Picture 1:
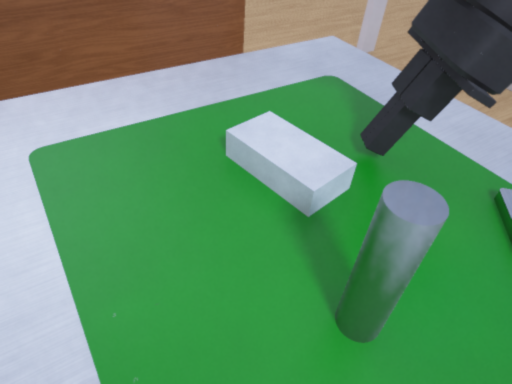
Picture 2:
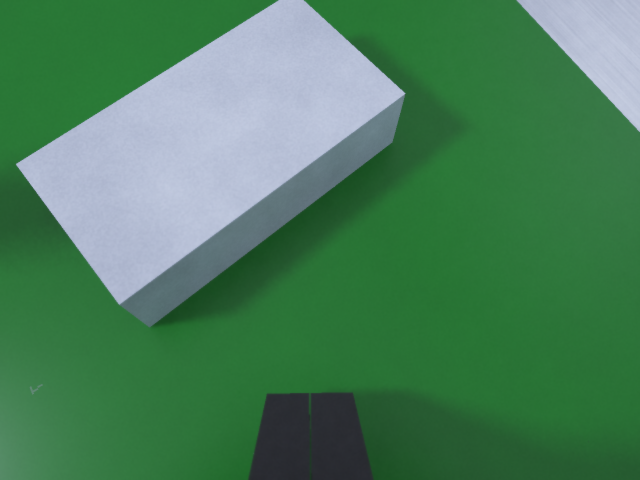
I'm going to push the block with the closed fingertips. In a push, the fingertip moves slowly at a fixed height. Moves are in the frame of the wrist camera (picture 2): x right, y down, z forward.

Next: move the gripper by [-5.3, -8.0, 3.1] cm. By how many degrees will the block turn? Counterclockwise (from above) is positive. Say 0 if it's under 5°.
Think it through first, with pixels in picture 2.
The push goes from [310, 428] to [145, 140].
In picture 2, it goes mostly up.
The center of mass is at [224, 152]. Projected to the push's height, it's at [226, 157].
The push's line passes left of the center of mass.
Pushing up, left of the center of mass, turns it clockwise.
Answer: -54

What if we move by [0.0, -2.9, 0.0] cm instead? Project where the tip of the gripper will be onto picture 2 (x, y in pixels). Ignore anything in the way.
[310, 317]

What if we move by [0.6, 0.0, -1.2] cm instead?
[333, 447]
